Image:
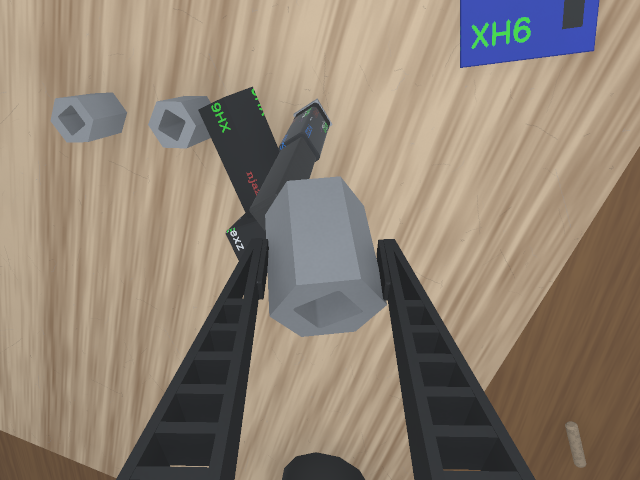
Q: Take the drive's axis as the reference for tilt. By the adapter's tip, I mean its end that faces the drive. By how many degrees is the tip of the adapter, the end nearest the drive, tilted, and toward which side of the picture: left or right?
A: 18° to the left
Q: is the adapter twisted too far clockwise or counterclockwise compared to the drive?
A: clockwise
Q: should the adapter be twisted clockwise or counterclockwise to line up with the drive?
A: counterclockwise
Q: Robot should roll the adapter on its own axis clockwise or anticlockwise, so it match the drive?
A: anticlockwise
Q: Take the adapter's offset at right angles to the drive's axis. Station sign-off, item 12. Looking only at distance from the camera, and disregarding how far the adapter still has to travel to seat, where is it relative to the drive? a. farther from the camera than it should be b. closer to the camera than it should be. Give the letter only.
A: b
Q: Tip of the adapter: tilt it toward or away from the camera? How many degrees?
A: Away, 16°
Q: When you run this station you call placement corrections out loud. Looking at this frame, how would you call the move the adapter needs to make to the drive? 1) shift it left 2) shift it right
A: 1
